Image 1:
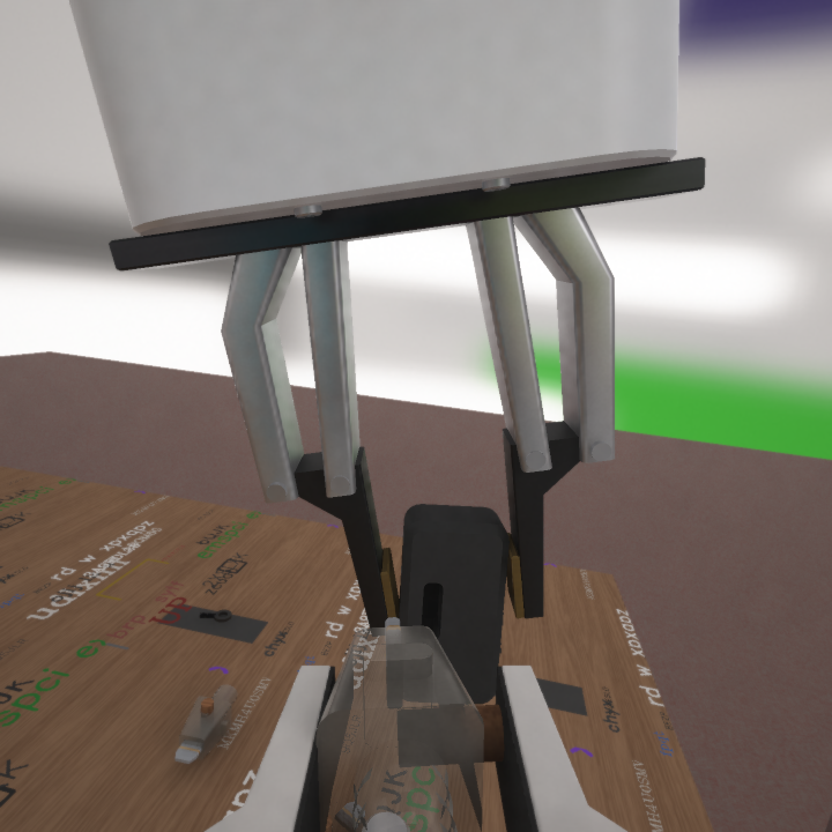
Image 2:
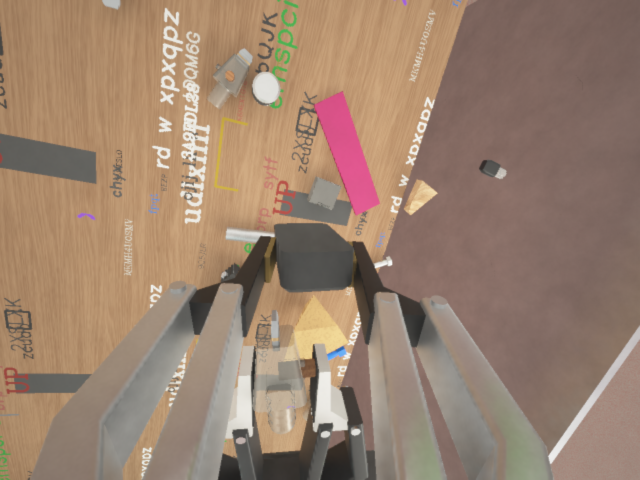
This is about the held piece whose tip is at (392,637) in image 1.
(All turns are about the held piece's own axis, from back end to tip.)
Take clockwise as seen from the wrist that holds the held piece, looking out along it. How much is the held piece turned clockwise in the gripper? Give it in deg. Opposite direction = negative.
0
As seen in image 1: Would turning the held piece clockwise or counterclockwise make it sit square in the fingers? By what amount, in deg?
0°
